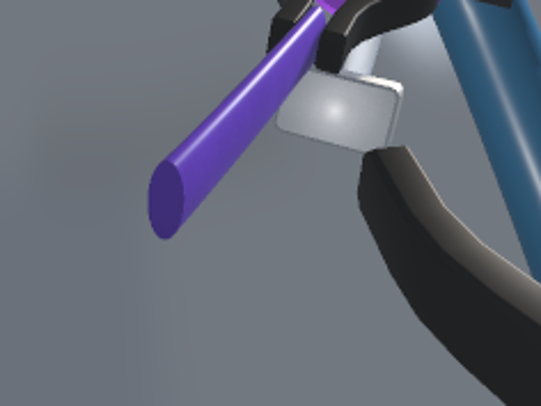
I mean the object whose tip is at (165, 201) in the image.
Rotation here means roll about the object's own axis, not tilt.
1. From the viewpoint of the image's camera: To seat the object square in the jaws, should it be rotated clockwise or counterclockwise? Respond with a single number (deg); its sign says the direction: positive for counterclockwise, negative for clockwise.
-4
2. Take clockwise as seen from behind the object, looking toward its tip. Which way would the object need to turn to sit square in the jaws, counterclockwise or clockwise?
Counterclockwise
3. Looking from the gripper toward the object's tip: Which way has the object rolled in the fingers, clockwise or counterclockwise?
Clockwise
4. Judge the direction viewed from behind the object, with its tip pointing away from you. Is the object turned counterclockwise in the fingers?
No
